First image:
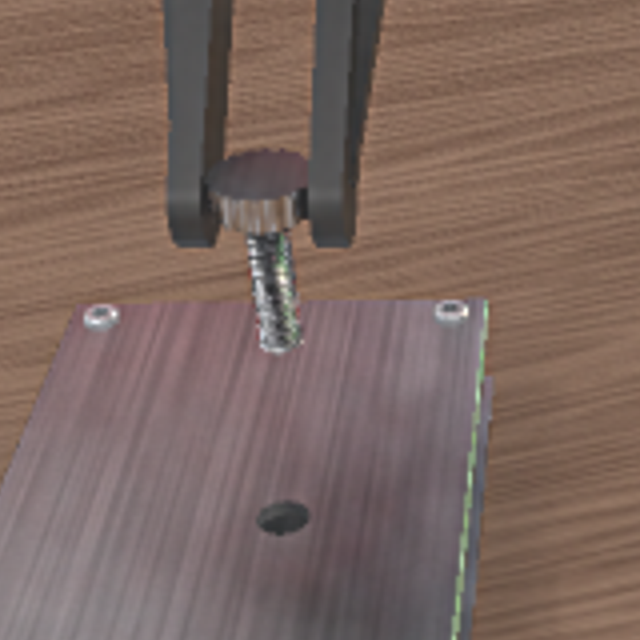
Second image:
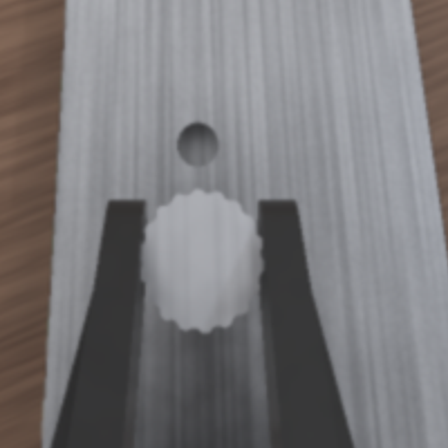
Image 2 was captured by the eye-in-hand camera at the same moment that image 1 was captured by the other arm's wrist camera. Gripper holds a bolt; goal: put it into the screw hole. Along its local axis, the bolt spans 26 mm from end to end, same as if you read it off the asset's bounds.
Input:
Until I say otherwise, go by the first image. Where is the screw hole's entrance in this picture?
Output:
x=283, y=517
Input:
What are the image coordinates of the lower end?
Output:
x=281, y=341
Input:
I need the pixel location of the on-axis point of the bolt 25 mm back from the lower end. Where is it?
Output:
x=261, y=179
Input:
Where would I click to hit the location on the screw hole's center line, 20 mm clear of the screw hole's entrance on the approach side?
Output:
x=267, y=395
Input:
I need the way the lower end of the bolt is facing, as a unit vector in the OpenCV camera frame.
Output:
[0.07, 0.84, 0.53]
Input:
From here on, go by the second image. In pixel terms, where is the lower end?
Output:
x=202, y=248
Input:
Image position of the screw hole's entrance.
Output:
x=197, y=144
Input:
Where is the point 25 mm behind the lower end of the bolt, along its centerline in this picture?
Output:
x=201, y=258
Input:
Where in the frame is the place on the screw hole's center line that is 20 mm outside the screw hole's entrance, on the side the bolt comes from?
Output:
x=196, y=133
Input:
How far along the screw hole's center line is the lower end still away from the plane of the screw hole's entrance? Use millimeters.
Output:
18.0 mm
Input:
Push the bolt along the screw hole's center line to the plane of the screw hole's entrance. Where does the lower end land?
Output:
x=203, y=243
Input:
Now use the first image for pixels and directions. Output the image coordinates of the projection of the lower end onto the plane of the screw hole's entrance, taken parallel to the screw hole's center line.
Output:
x=294, y=448
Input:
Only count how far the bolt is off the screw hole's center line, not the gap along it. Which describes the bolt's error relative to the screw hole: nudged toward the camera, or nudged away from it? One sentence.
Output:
It's nudged away from the camera.
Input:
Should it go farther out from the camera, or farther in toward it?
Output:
Farther in toward the camera, 15.2 mm.
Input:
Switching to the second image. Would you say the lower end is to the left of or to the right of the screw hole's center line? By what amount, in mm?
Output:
Right, 1.0 mm
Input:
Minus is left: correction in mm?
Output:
-1.0 mm
